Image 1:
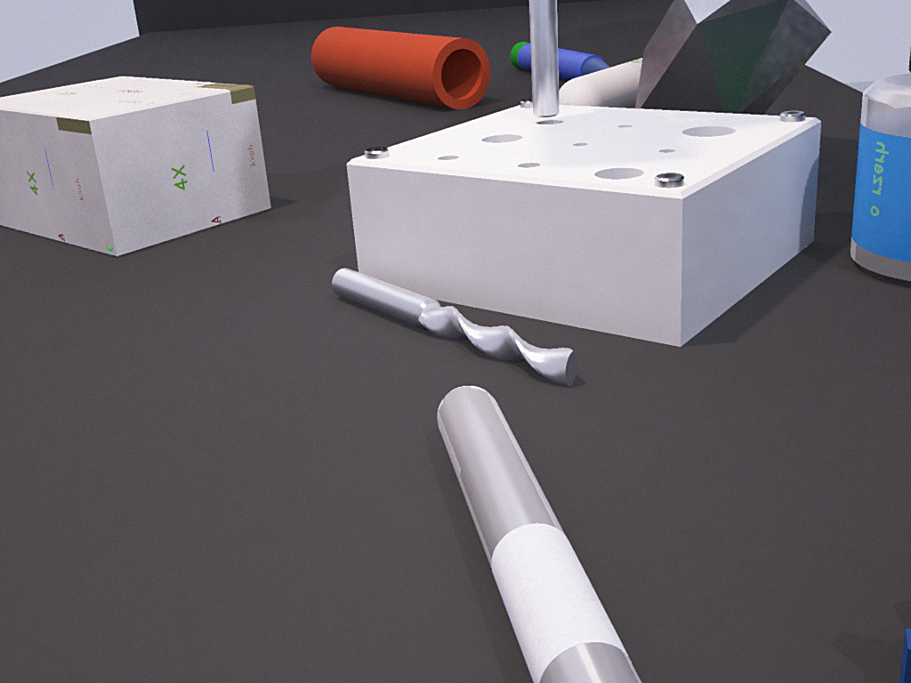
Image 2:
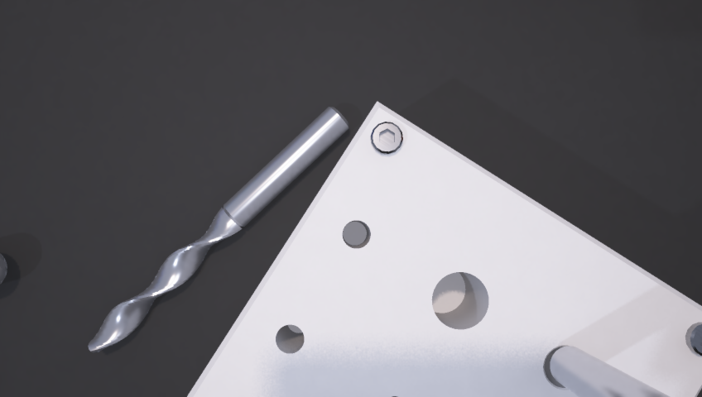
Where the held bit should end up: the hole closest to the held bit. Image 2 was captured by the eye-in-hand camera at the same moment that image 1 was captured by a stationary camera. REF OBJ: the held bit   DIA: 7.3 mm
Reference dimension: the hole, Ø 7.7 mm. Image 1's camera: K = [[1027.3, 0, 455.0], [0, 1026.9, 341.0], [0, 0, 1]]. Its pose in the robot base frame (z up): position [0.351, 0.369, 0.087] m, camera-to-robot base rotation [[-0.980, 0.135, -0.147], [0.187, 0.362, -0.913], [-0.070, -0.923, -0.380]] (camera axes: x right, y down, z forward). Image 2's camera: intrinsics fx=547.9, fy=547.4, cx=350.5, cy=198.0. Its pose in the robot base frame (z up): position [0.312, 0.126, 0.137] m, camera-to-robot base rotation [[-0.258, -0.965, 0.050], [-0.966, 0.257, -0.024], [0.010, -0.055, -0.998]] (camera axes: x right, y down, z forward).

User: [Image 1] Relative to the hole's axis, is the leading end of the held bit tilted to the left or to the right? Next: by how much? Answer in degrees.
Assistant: 0°

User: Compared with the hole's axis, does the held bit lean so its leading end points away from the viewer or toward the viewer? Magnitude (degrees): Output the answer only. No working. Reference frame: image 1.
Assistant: 0°
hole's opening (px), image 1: [549, 121]
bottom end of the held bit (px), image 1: [546, 115]
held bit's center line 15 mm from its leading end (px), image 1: [544, 59]
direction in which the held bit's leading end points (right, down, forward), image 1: [0.06, 0.92, 0.38]
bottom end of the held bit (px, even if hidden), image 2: [568, 364]
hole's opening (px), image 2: [565, 367]
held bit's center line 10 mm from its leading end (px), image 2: [592, 380]
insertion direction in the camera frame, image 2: [-0.01, 0.05, 1.00]
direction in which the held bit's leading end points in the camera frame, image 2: [-0.01, 0.05, 1.00]
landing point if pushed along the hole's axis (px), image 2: [564, 362]
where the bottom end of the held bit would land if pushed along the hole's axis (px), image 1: [546, 121]

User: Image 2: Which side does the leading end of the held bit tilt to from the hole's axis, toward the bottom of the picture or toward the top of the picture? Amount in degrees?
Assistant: 0°
